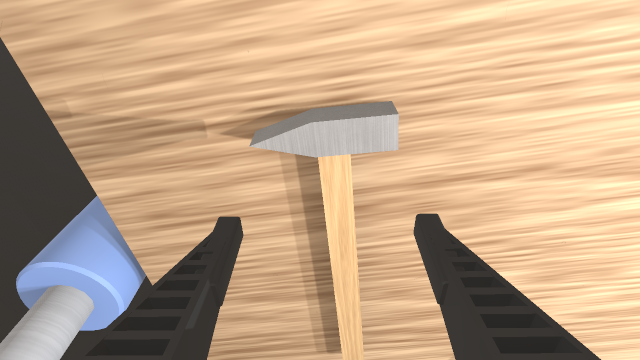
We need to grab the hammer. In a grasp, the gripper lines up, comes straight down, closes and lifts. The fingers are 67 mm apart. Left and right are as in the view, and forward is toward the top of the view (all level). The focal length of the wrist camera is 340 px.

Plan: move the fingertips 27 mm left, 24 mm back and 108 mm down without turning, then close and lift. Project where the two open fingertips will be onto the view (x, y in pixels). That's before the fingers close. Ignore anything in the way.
[239, 154] and [334, 152]

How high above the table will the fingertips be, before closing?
6 mm

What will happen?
A finger hits the hammer on the way in.
